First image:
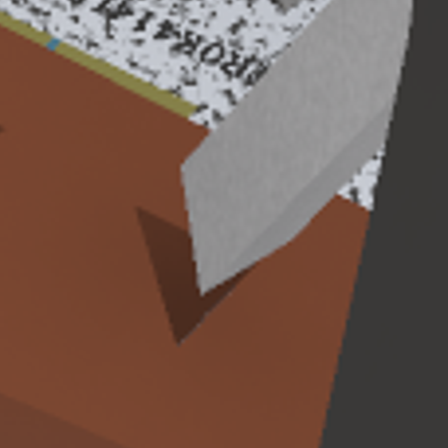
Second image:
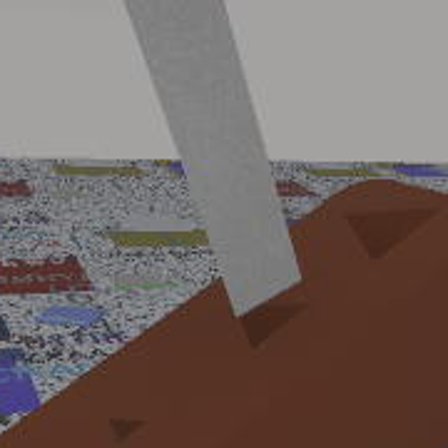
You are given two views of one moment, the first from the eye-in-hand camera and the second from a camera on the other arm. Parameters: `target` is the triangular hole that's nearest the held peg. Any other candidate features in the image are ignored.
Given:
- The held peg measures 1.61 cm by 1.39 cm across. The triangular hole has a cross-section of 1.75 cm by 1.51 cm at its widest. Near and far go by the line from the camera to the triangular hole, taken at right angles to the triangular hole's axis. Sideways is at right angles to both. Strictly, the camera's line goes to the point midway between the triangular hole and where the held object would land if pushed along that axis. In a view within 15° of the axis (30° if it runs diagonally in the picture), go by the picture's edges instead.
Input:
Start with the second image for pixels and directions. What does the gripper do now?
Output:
Twist the held peg 11° counterclockwise, as seen from its back end. Then slide it straight in.
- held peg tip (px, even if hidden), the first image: (220, 237)
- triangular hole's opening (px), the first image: (190, 270)
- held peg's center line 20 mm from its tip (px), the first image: (315, 136)
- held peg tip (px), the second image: (258, 293)
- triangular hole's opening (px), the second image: (266, 319)
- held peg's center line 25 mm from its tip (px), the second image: (221, 180)
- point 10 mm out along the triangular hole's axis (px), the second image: (253, 278)
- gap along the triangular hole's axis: 7 mm
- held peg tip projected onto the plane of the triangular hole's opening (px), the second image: (267, 319)
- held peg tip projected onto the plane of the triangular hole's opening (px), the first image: (190, 268)
